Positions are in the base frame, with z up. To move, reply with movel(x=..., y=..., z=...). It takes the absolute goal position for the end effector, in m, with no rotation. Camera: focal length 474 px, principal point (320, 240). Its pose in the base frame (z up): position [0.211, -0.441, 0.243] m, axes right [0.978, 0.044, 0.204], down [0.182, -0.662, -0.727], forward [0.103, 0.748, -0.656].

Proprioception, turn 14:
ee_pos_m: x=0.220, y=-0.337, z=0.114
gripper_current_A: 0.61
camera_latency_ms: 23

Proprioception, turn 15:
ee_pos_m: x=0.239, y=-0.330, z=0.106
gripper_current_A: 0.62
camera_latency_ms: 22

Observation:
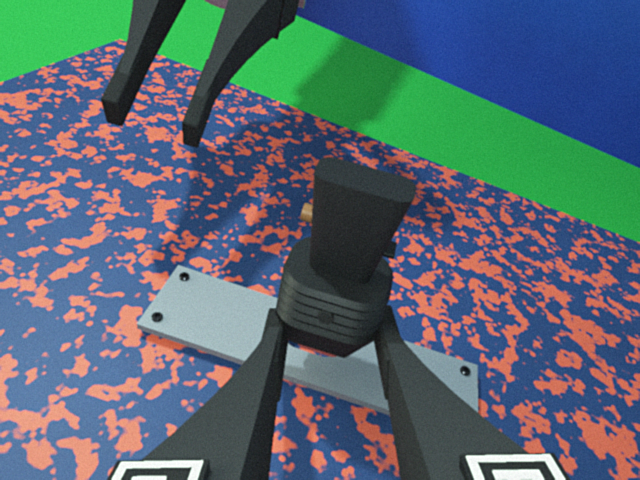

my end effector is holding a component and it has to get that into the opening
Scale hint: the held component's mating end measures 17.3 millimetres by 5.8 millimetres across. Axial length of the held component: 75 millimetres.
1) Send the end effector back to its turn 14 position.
movel(x=0.220, y=-0.337, z=0.114)
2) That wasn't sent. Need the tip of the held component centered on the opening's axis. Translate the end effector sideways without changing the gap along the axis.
movel(x=0.237, y=-0.323, z=0.106)
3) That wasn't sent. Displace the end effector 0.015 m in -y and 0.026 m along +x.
movel(x=0.265, y=-0.345, z=0.106)
